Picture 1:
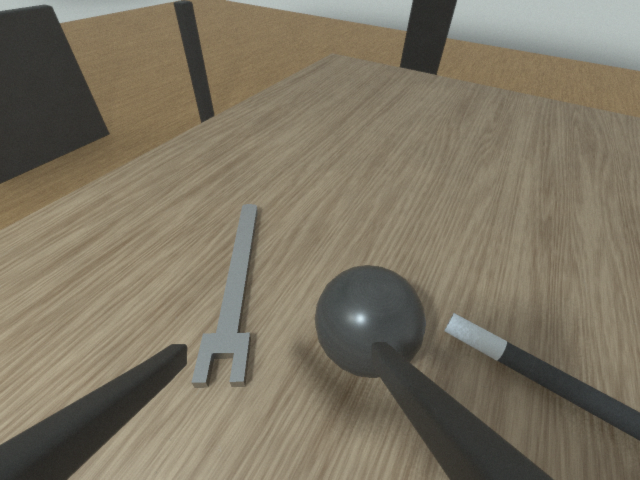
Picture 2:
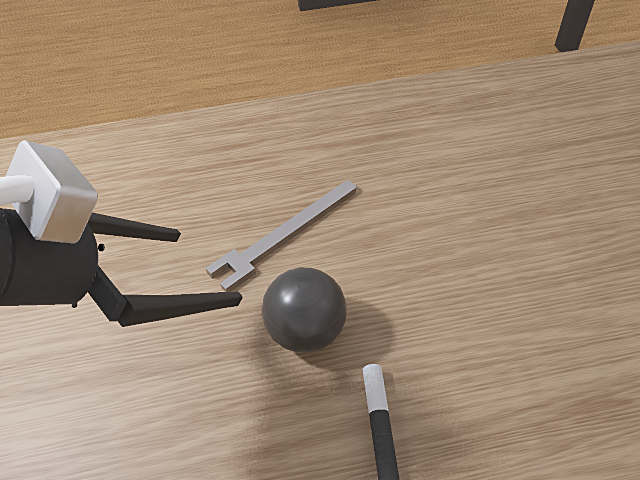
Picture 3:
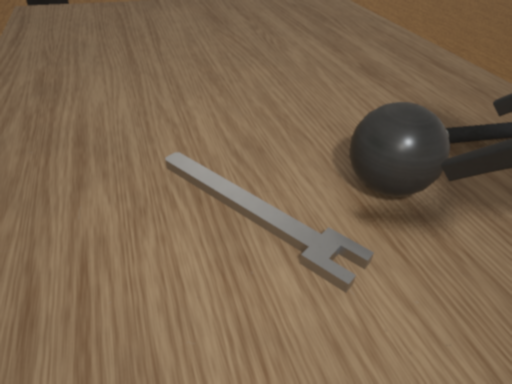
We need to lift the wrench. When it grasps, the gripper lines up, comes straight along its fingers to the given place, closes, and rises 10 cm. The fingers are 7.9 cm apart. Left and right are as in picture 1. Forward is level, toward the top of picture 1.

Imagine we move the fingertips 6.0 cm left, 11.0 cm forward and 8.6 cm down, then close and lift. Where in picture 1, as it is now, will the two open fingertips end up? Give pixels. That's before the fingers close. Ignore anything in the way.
(178, 274) and (272, 275)

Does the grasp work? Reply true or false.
true

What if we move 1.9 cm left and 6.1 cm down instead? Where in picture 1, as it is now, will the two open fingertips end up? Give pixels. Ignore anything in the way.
(180, 404) and (321, 401)
